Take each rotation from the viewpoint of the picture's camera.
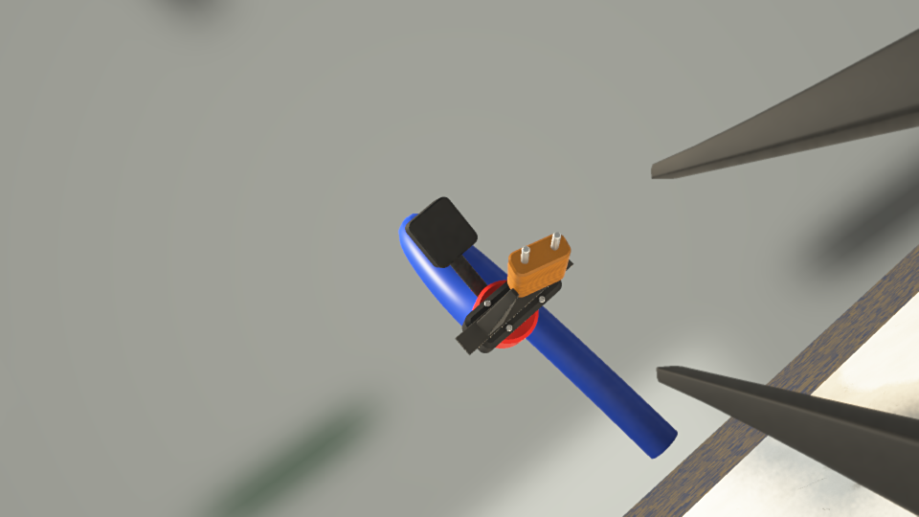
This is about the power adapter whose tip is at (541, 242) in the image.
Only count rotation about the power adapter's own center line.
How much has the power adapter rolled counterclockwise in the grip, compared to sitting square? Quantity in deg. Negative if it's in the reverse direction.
-16
